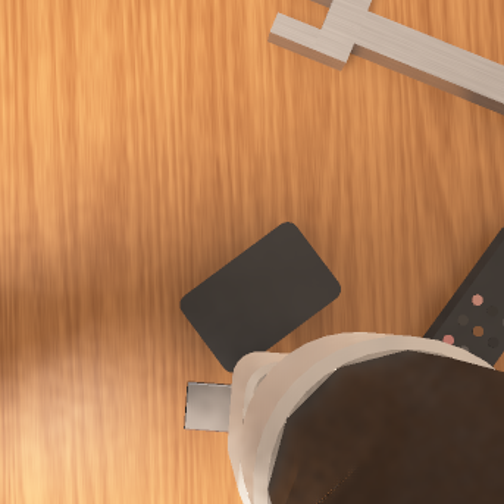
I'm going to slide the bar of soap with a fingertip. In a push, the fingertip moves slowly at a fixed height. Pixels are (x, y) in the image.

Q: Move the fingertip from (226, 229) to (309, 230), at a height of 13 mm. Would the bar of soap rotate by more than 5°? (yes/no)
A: yes

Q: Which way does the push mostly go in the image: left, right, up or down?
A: right
